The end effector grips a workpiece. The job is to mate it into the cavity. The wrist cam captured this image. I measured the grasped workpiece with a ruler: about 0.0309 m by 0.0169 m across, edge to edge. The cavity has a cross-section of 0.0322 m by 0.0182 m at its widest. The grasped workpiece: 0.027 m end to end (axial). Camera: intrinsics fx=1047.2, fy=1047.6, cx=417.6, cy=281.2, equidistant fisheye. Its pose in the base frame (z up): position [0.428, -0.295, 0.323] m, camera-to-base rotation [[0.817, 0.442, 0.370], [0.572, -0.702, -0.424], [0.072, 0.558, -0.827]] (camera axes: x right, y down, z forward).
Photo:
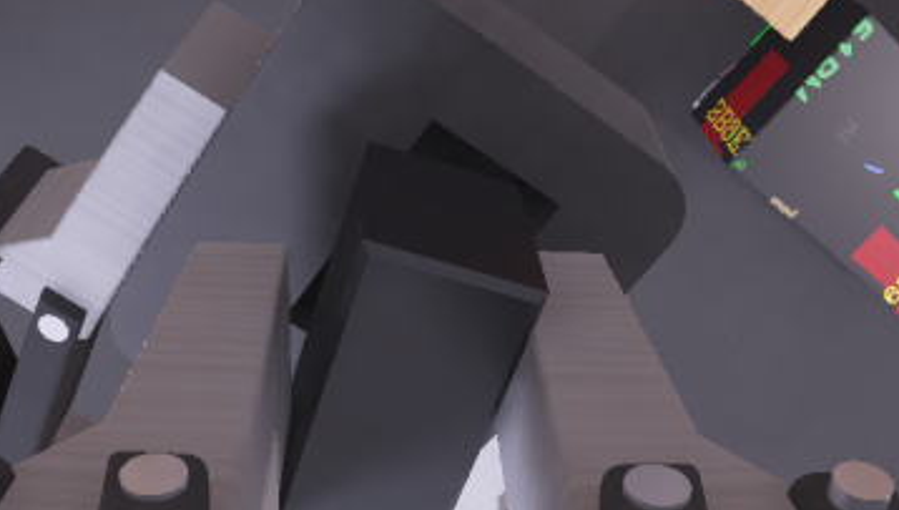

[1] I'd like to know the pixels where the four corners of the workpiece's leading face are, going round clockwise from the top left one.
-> (374, 147), (507, 187), (423, 402), (302, 369)
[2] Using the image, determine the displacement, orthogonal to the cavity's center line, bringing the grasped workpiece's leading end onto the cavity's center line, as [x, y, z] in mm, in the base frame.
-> [2.0, 0.0, 0.3]
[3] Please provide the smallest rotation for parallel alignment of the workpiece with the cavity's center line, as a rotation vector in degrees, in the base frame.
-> [4, -1, 1]
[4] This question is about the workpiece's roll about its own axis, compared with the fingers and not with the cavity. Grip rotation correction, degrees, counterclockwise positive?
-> +16°
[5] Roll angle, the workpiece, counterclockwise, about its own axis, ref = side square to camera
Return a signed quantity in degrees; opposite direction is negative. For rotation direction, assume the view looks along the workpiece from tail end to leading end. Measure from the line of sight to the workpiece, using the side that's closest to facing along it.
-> -18
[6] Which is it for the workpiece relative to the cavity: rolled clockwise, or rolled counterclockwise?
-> counterclockwise
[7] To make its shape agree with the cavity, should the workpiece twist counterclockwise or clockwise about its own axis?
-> clockwise
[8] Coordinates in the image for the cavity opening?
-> (417, 264)
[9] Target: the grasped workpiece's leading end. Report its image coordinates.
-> (400, 282)
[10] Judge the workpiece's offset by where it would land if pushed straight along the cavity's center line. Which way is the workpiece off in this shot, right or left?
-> It's off to the left.
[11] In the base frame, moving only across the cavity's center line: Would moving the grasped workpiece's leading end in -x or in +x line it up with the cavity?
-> +x
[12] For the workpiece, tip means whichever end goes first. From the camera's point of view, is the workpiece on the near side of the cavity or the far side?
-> The near side.
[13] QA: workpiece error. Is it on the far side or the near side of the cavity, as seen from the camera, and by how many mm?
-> Near side, 1.0 mm
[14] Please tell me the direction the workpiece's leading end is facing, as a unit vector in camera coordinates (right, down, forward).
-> [-0.02, -0.45, 0.89]
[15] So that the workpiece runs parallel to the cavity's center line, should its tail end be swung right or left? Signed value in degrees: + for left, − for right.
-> 3
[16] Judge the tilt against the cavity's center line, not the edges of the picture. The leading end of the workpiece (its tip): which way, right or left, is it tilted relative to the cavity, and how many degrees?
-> Left, 3°
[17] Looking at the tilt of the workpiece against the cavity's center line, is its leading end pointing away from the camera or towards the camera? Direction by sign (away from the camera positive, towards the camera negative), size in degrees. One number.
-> 3
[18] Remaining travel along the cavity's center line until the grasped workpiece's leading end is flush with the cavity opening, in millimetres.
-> 6.6 mm
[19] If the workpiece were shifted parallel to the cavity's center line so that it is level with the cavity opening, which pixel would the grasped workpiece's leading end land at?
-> (403, 255)
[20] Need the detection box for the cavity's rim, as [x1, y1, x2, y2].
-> [282, 118, 561, 390]
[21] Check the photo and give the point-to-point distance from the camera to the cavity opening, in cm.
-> 12.5 cm
